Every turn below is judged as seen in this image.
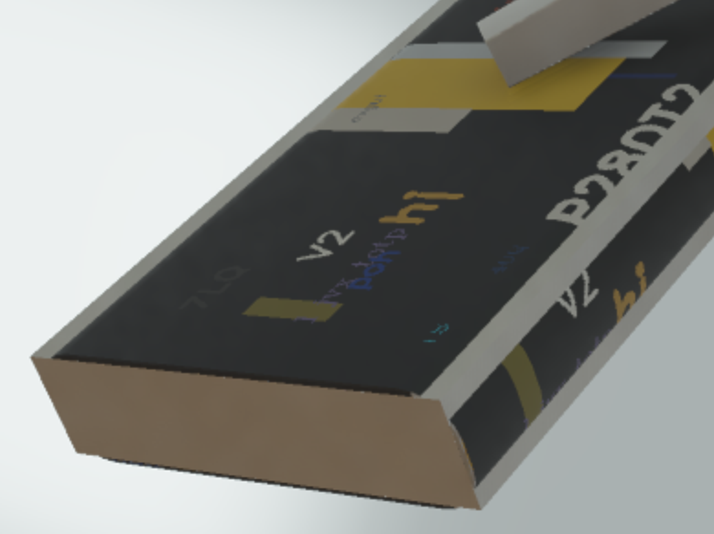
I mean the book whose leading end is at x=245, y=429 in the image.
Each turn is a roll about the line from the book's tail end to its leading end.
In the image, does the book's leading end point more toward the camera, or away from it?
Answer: Toward
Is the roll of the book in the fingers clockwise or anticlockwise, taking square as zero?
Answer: Clockwise
